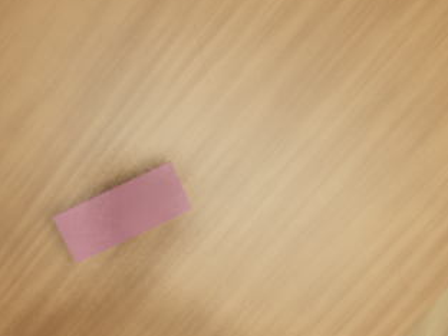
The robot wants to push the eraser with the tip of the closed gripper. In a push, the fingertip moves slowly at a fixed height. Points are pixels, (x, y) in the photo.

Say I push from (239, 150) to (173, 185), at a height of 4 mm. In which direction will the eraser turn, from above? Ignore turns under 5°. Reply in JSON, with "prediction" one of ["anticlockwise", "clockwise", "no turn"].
{"prediction": "no turn"}
